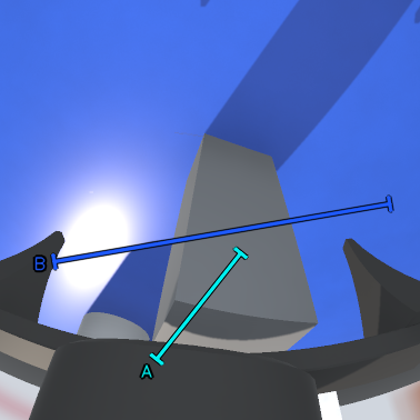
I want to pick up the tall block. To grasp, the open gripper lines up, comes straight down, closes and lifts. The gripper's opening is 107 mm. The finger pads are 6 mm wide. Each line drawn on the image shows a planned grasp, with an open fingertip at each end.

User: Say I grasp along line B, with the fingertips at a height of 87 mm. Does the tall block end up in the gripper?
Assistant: No.
